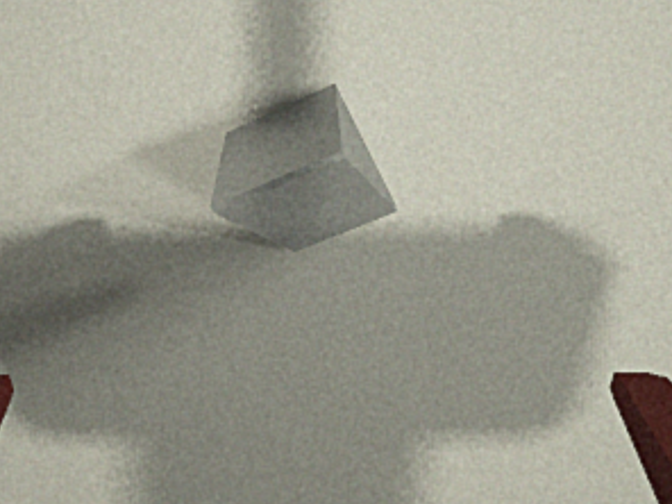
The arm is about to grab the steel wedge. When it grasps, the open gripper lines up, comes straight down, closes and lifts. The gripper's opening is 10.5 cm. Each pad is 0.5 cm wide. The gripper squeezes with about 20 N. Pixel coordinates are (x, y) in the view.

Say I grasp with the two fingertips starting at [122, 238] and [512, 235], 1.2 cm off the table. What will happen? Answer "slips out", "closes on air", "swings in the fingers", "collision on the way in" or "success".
slips out
